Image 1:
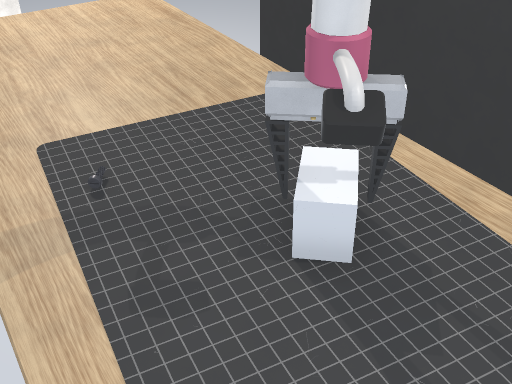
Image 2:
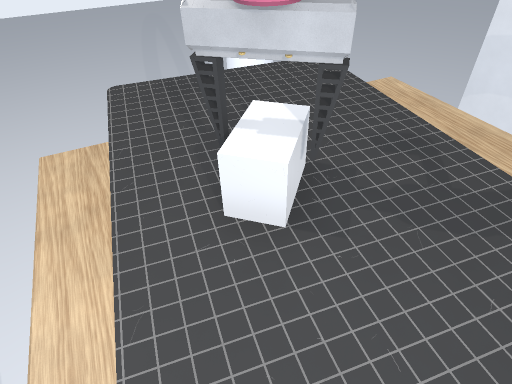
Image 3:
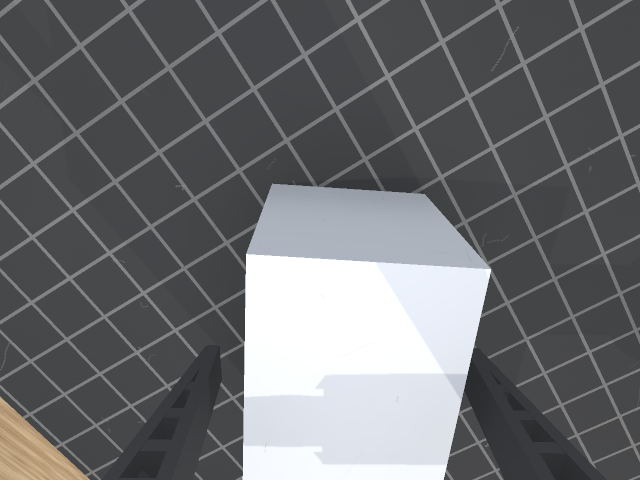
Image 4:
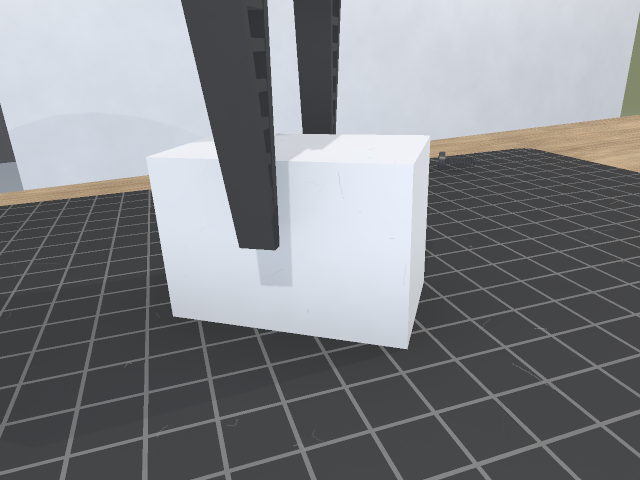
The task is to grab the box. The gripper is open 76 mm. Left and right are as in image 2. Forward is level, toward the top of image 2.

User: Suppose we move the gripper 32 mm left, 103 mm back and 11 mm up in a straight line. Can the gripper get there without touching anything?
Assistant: Yes.
